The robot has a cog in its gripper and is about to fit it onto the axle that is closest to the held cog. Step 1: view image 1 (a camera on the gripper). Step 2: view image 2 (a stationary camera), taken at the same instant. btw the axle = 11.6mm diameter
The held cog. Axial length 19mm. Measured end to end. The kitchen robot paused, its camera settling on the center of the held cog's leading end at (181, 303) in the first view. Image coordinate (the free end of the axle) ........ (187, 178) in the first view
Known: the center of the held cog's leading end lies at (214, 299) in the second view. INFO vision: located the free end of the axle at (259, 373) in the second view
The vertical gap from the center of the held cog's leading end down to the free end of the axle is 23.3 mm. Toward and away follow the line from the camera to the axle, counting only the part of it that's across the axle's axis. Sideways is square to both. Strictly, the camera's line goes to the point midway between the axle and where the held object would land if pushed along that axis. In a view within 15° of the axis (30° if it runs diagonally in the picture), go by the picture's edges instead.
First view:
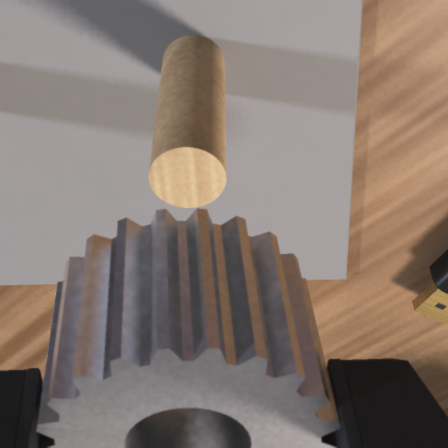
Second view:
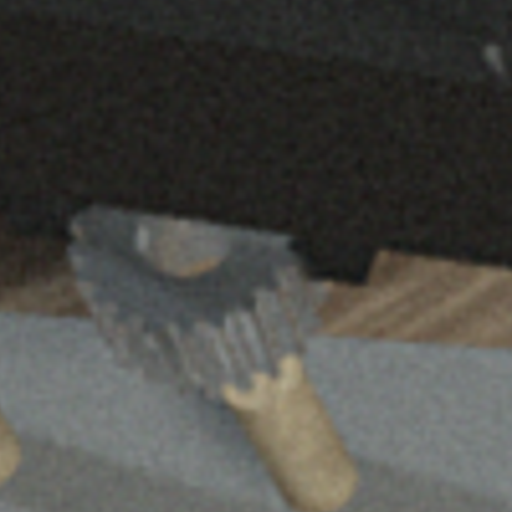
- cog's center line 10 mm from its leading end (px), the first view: (184, 371)
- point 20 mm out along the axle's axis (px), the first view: (181, 278)
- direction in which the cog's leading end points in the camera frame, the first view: [0.00, -0.56, 0.83]
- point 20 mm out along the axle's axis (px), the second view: (222, 305)
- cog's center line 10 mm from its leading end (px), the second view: (200, 264)
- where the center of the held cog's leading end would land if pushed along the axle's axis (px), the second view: (257, 378)
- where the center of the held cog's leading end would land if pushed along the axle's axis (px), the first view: (187, 182)
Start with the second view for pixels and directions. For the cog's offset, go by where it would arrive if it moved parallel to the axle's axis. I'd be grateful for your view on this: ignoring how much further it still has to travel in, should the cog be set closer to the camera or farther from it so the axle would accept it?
farther
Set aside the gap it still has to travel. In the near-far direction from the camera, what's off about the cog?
It's too near the camera.
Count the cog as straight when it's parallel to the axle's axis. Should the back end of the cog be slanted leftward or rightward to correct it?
It should be slanted leftward.
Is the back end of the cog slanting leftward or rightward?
It slants rightward.
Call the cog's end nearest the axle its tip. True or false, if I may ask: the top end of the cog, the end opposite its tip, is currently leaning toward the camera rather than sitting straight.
True
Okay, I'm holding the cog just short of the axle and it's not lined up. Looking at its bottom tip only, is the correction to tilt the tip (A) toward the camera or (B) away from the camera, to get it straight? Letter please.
A
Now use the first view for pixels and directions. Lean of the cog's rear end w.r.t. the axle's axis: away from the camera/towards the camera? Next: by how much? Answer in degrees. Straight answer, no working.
0°
